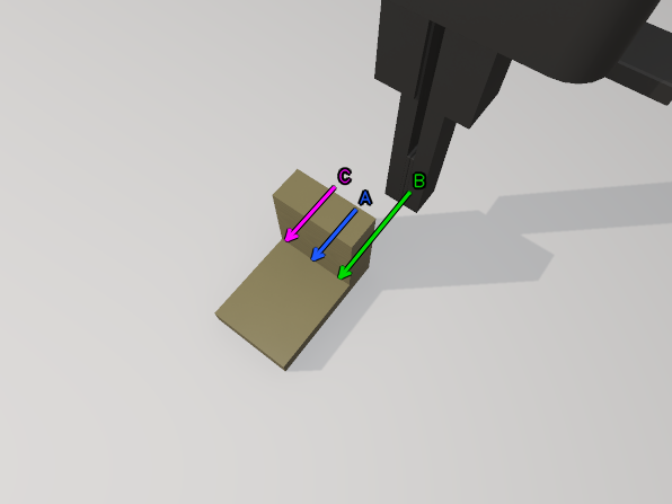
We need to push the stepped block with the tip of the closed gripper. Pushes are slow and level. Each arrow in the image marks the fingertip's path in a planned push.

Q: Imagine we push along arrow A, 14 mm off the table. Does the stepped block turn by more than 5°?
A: No.
